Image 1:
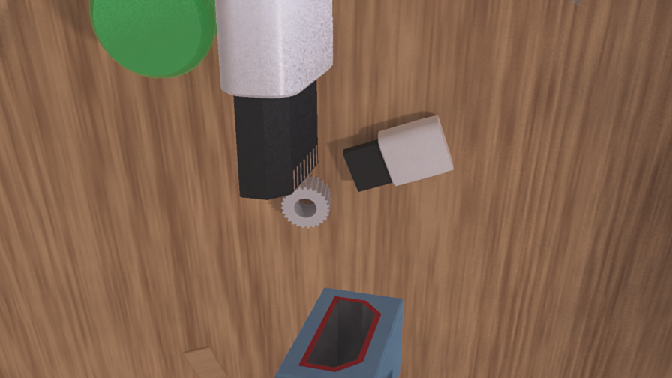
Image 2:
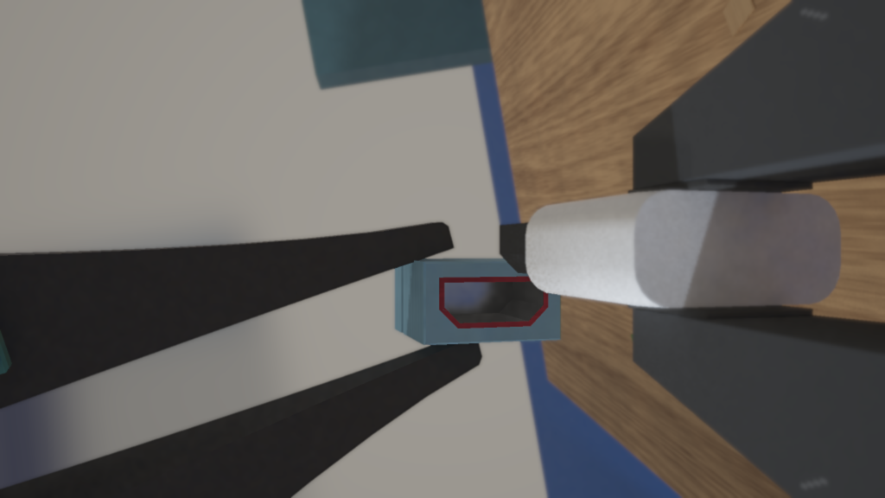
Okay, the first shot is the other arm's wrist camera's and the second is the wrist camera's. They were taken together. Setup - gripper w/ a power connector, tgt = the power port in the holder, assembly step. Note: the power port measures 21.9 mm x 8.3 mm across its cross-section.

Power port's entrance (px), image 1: (345, 332)
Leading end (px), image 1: (284, 177)
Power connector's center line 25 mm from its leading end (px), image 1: (279, 32)
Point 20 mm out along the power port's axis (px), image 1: (346, 235)
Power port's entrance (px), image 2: (494, 302)
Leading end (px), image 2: (558, 249)
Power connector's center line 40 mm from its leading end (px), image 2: (709, 249)
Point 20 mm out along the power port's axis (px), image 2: (533, 311)
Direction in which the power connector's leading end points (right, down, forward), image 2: [-0.27, 0.00, 0.96]
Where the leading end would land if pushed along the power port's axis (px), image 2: (496, 247)
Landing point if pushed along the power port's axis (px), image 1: (287, 322)

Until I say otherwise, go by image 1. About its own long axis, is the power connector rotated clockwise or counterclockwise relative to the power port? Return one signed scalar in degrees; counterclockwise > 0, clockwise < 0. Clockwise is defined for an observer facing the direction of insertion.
0

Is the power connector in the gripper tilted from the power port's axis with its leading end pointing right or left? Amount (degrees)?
Right, 1°

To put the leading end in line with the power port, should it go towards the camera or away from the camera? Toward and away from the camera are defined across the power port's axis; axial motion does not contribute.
Towards

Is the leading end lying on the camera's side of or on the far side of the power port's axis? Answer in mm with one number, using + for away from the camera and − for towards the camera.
3.5
